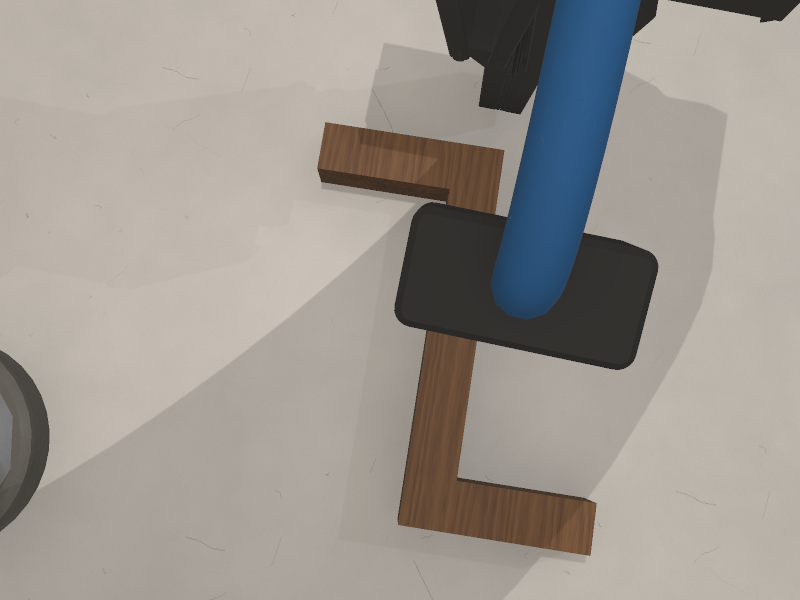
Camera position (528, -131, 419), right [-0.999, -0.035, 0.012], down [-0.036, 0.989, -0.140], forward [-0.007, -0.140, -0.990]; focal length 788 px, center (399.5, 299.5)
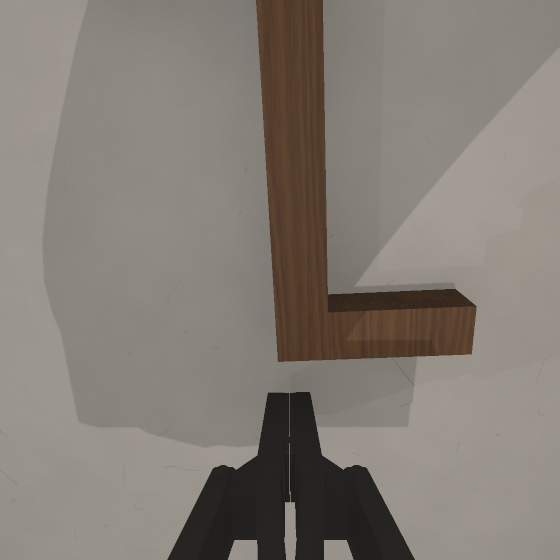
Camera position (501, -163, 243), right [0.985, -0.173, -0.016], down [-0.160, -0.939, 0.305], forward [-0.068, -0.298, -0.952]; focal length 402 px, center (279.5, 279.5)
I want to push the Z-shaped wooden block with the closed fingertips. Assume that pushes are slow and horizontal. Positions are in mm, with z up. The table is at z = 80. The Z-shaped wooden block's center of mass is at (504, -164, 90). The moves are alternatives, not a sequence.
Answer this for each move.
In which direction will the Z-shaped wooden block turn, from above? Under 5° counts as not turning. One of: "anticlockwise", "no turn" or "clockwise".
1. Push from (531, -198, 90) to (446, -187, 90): clockwise
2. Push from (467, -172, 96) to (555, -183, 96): anticlockwise
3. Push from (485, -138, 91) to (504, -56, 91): clockwise
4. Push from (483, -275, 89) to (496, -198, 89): no turn
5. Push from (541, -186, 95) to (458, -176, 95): clockwise
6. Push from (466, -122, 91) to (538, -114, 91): clockwise
